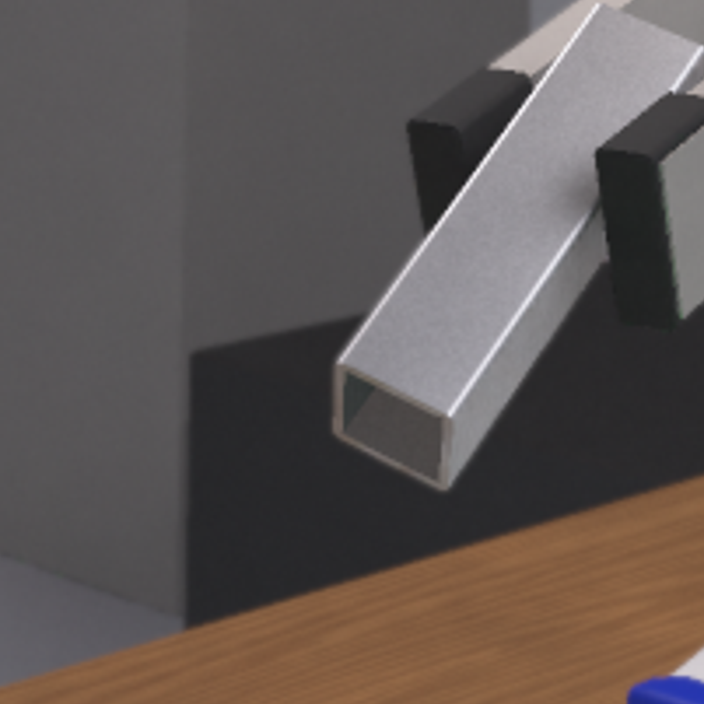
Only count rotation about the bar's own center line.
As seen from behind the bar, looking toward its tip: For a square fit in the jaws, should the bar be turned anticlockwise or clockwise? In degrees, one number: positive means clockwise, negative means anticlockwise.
23
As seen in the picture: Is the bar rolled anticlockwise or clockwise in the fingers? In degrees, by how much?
Clockwise, 23°
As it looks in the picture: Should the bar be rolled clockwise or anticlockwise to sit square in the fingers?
Anticlockwise
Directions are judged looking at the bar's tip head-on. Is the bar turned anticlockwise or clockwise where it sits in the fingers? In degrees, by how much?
Clockwise, 23°
